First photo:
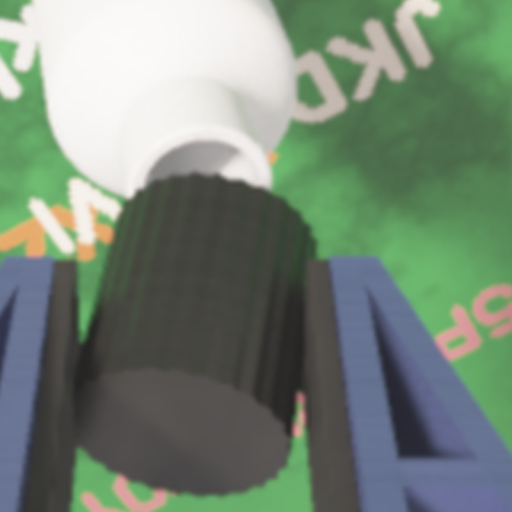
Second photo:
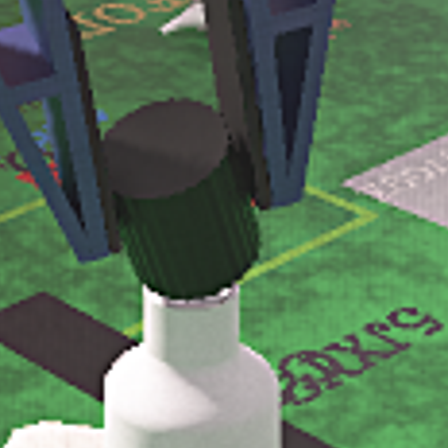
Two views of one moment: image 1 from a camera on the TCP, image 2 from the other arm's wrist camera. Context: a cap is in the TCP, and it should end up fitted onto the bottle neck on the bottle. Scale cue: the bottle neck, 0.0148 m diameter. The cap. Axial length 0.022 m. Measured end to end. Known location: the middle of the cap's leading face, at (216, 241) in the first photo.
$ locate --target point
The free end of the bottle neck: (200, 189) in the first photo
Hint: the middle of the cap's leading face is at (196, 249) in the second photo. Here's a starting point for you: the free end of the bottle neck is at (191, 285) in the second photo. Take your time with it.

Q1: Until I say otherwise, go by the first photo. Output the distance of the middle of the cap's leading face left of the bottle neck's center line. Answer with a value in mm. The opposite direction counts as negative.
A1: 0.0

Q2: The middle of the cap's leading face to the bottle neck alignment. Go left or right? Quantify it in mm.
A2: 0.0 mm

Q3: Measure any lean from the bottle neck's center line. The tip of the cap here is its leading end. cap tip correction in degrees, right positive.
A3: -21

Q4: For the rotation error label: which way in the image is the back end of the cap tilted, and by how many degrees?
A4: Left, 21°

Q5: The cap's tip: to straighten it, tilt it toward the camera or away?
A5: Away, by 10°.

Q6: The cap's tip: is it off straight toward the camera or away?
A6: Toward, by 10°.

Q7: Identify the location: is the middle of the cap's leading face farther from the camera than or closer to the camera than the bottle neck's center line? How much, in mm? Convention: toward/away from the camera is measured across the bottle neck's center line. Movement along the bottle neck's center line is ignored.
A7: 1.7 mm farther
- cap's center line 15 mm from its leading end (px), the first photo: (190, 367)
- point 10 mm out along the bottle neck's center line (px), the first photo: (217, 247)
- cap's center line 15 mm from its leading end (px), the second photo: (173, 182)
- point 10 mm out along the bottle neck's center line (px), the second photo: (191, 227)
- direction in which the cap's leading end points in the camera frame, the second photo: [0.27, 0.65, 0.71]
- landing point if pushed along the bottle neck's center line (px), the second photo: (196, 289)
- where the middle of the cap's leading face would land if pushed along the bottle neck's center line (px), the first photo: (204, 201)

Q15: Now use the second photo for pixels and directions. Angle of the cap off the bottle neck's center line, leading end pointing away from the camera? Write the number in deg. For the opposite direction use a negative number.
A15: 20

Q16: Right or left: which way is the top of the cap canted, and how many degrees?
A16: Left, 13 degrees

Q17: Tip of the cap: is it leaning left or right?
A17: Right.
